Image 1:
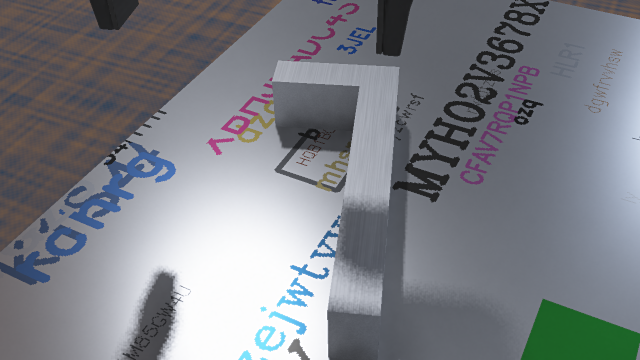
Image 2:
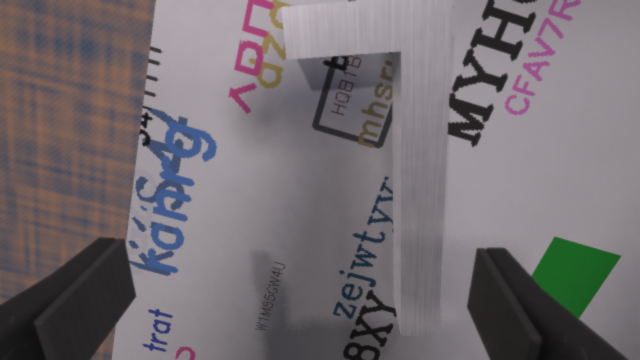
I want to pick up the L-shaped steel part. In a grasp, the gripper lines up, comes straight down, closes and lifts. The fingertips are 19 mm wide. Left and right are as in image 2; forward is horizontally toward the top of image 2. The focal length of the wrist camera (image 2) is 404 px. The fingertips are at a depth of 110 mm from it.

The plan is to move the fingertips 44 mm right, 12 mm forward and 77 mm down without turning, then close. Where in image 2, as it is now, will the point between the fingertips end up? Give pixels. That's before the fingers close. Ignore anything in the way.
(415, 147)

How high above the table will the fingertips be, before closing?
8 mm

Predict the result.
It's held firmly, and lifts cleanly.

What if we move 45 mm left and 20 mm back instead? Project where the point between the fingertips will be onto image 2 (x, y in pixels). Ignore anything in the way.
(148, 325)
